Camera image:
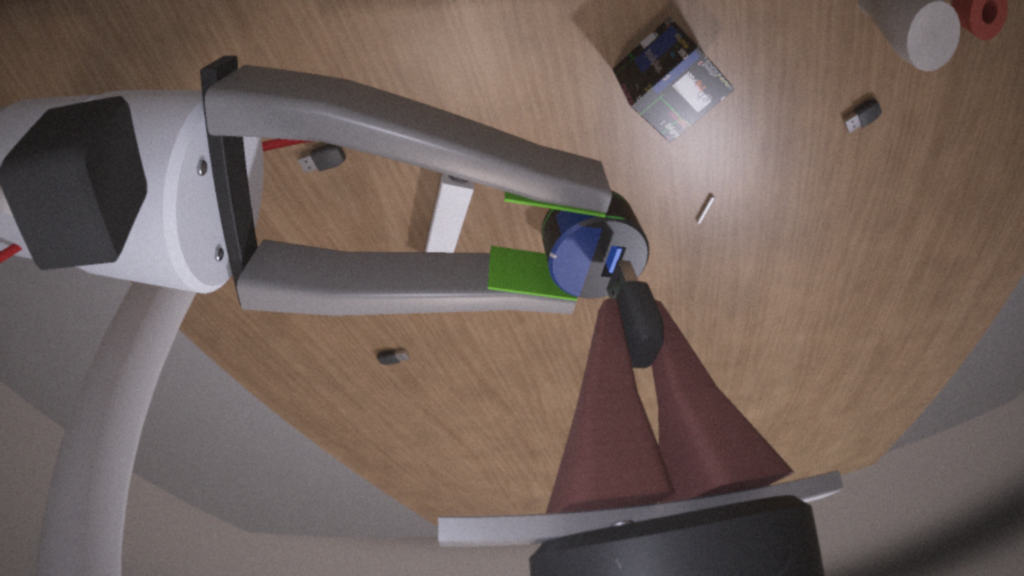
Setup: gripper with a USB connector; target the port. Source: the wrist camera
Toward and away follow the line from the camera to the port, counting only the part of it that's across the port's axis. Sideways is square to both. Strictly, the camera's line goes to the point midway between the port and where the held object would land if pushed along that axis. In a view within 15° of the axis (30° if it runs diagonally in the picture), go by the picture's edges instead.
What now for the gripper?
It's lined up and straight, so slide it straight in.

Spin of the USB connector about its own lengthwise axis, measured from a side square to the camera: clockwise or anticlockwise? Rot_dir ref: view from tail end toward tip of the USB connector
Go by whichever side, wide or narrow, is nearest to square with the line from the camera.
clockwise

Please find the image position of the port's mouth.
(613, 262)

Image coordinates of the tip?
(617, 274)

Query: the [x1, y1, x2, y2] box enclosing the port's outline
[600, 245, 626, 277]

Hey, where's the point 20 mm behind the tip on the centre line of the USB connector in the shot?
(635, 320)

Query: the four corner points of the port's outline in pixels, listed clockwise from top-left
(611, 245), (626, 247), (615, 277), (600, 276)

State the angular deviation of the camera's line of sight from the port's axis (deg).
42

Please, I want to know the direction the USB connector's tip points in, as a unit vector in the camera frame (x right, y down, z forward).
[-0.09, -0.66, 0.75]

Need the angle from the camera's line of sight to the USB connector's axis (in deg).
43

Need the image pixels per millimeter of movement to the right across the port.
3.1

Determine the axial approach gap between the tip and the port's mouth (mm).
6.5

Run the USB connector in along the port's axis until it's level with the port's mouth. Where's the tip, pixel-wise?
(612, 261)

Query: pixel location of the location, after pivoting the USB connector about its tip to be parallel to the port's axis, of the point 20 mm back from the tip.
(635, 320)
